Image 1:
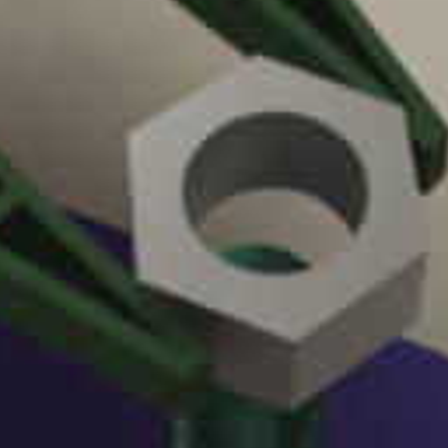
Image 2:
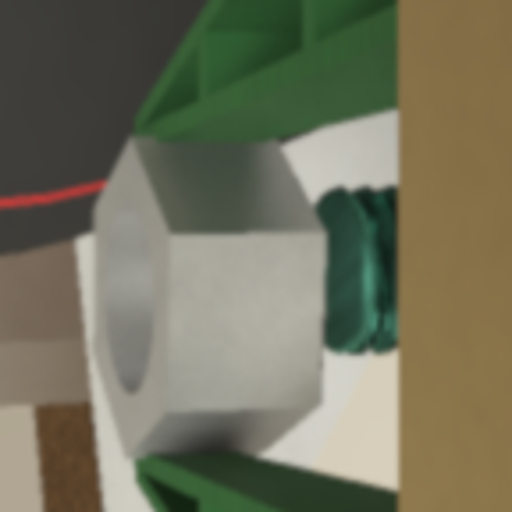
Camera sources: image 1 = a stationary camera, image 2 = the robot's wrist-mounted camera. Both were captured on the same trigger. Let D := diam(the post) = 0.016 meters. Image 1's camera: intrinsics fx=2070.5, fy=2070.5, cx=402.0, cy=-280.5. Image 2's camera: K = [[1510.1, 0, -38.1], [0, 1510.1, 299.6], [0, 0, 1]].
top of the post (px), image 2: (330, 272)
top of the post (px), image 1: (253, 311)
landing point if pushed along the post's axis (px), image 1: (270, 297)
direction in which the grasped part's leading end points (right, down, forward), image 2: [0.99, -0.02, 0.15]
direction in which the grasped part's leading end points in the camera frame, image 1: [-0.07, 0.69, 0.72]
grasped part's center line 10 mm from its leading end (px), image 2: (166, 299)
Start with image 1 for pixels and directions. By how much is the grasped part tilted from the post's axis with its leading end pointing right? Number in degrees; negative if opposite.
0
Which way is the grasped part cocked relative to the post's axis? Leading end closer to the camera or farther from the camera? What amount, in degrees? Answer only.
farther, 1°
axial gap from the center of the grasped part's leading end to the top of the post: 5.8 mm
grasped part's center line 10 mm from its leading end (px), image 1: (274, 211)
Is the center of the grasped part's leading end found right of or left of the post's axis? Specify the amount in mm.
right, 1.5 mm
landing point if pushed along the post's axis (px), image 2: (330, 295)
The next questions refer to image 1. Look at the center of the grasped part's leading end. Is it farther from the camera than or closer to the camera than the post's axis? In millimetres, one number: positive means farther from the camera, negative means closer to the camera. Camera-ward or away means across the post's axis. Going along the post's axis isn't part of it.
+1.5
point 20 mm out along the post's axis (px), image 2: (121, 279)
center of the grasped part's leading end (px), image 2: (271, 297)
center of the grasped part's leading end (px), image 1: (271, 266)
